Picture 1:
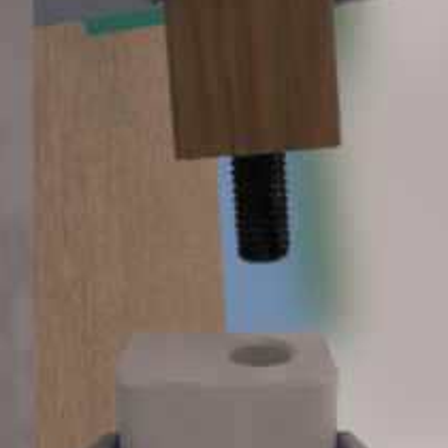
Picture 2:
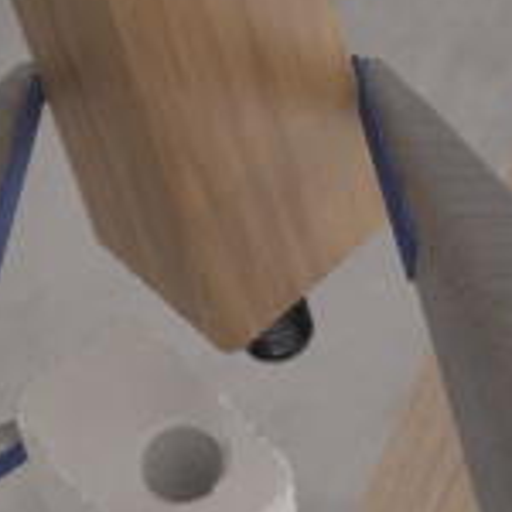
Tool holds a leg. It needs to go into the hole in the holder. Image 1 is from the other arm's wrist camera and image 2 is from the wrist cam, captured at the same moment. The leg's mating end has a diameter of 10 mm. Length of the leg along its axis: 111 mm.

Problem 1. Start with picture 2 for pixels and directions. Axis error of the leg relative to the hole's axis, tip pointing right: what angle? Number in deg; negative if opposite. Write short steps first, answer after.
Tip at (276, 332)
50 mm back along its center line: (184, 51)
If it were straight, that would be at (245, 41)
The difference has a component of 61.7 px left
At about 9.65 px/mm, that's 61.7 / 9.65 = 6.4 mm
Its tail end leans asin(6.4 / 50) = 7° that way, so its tip points right
Answer: 7

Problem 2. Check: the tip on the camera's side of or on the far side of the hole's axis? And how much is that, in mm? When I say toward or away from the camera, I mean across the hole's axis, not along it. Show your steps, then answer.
Picture 2: tip at (276, 332), hole at (181, 458)
Picture 1: tip at (264, 254), hole at (259, 351)
Let g be the gap along the axis, d the offset away from picture 2's camera, and s the offset to the right in picture 2
s ≈ 14.5 mm
In picture 2 it looks 12.5 mm out along the axis: 0.52 g + 0.85 d - 0.07 s = 12.5
In picture 1 it looks 17.9 mm out along the axis: 0.92 g + 0.2 d + 0.33 s = 17.9
Solving: g = 12.5 mm, d = 8.3 mm
Answer: Far side, 8.3 mm
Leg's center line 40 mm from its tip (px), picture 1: (248, 18)
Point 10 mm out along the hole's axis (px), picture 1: (260, 296)
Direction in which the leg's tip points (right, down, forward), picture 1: [0.08, 0.86, 0.51]
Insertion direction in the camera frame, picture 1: [0.00, 0.91, 0.42]
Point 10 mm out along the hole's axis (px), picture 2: (172, 415)
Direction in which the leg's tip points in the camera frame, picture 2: [0.26, 0.74, 0.62]
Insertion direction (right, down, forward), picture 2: [0.13, 0.76, 0.63]
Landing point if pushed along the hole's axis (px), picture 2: (282, 387)
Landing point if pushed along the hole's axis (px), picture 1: (263, 317)

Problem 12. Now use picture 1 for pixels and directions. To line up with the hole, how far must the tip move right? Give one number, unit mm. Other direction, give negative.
-0.6

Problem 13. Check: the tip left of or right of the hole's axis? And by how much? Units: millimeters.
Right, 0.6 mm
